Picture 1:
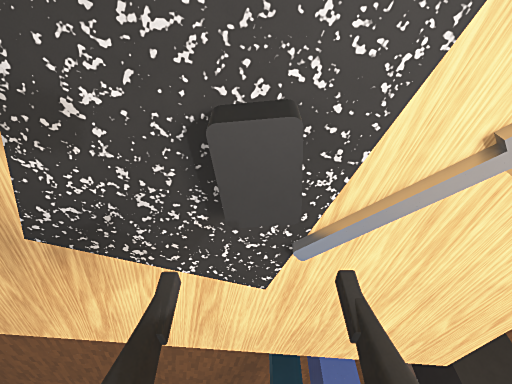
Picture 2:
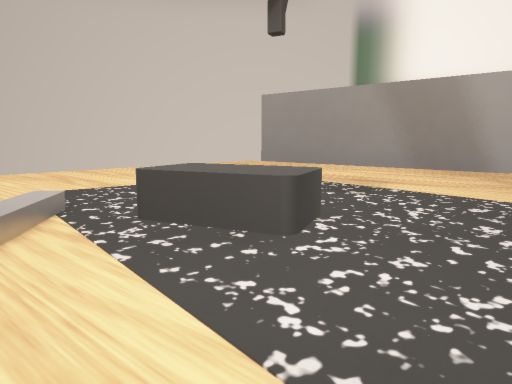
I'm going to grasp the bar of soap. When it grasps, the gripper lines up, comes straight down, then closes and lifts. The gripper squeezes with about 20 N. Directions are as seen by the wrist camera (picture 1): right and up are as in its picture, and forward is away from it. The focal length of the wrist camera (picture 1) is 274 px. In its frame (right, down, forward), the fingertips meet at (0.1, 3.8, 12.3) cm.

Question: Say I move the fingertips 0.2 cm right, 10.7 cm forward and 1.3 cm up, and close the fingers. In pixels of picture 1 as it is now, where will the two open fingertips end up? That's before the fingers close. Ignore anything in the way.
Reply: (217, 221) and (300, 221)

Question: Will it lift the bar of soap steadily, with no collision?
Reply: No.
